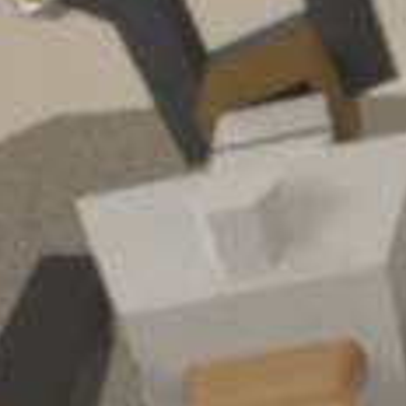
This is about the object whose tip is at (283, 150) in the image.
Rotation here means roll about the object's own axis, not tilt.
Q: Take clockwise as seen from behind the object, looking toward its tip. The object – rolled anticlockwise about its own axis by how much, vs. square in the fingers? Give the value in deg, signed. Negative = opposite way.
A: +14
